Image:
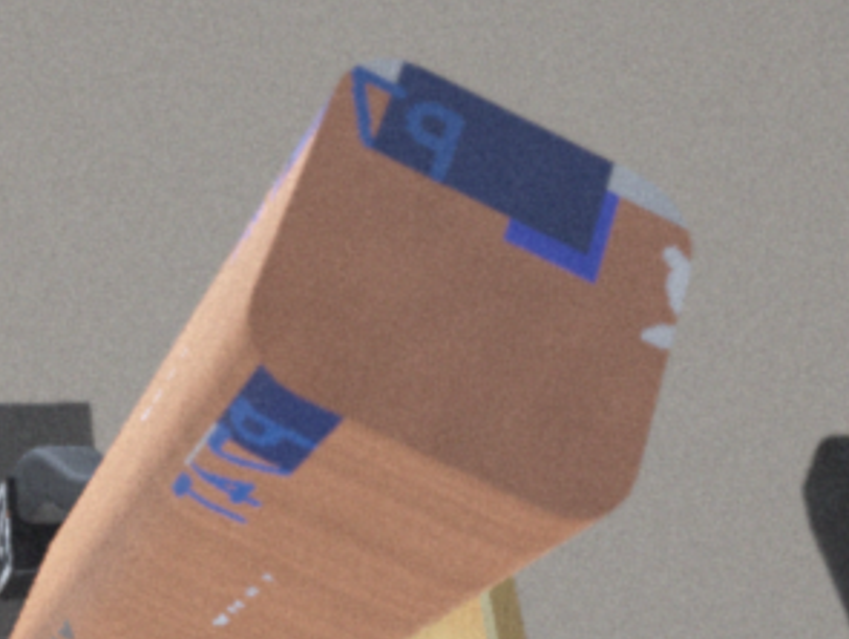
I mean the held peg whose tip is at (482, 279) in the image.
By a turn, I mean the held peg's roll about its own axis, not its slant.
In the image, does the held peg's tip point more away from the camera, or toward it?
toward

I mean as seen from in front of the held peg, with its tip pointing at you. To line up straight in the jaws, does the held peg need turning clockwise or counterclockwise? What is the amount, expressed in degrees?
counterclockwise, 28 degrees

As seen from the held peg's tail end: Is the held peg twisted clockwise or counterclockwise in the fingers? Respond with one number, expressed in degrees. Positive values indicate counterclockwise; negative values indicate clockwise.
+28
